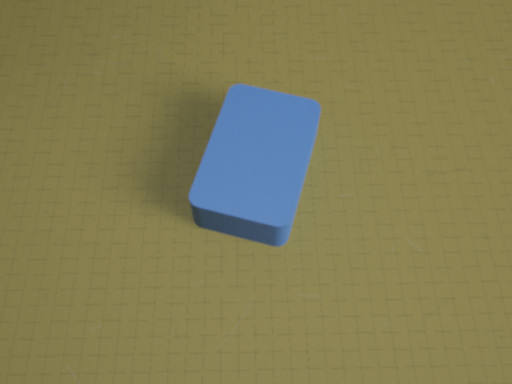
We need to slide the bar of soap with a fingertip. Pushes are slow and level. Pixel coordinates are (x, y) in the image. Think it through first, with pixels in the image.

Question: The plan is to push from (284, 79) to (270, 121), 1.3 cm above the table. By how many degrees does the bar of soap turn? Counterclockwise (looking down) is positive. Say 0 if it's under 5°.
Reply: Center of mass: (257, 162)
The line of the push goes through the center of mass.
That leaves almost no lever to turn it.
Answer: 0
